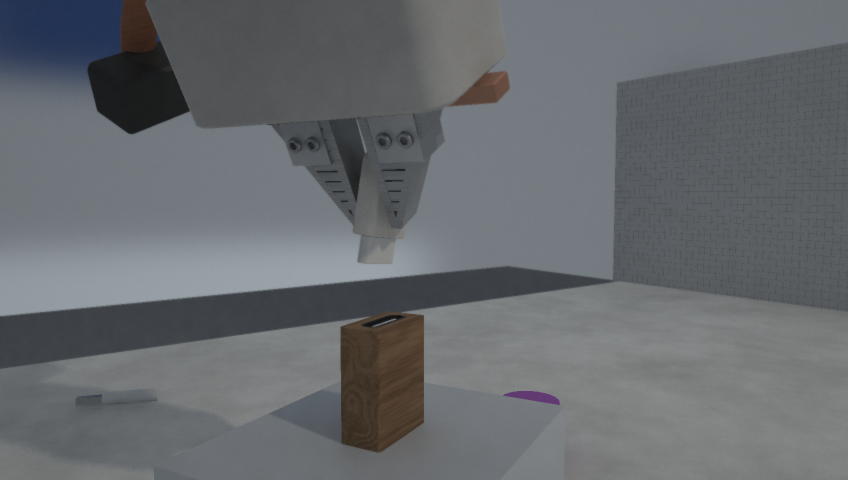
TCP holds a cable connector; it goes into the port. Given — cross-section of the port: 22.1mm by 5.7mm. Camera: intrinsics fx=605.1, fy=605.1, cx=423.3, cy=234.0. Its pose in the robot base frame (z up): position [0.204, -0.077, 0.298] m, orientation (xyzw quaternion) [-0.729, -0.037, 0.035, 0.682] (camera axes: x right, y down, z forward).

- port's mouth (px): (384, 320)
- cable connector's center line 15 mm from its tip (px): (381, 223)
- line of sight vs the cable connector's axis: 86 degrees
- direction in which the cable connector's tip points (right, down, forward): [-0.14, 0.99, 0.02]
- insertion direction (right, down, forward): [0.00, 1.00, 0.07]
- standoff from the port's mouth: 22.5 mm
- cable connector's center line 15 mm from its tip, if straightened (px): (375, 222)
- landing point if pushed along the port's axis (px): (375, 323)
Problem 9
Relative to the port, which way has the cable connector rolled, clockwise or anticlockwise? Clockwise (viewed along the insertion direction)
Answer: anticlockwise
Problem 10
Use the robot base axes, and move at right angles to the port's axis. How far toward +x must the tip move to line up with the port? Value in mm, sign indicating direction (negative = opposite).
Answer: 2.5
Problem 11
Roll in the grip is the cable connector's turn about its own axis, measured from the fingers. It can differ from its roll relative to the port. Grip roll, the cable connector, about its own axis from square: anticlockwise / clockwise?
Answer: anticlockwise
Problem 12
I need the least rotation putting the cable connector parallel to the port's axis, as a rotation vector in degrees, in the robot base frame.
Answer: [4, -8, 0]
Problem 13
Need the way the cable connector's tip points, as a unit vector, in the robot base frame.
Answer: [-0.14, -0.06, -0.99]
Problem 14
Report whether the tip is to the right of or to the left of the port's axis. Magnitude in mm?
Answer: left, 3.2 mm
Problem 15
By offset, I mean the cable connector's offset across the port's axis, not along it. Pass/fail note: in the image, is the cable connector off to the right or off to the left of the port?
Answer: Off to the left
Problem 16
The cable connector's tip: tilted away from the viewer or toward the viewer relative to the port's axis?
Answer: toward
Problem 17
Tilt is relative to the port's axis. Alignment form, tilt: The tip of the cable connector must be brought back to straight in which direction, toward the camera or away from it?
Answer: The tip must be brought back 2° away from the camera.
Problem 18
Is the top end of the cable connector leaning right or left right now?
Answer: Right
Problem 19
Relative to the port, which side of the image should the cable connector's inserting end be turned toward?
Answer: Right
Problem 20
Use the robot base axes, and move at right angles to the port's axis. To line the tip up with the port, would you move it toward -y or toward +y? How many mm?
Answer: +y, 4.1 mm
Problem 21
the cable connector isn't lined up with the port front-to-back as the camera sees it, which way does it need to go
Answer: back, away from the camera
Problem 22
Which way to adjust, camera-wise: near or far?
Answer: Far.
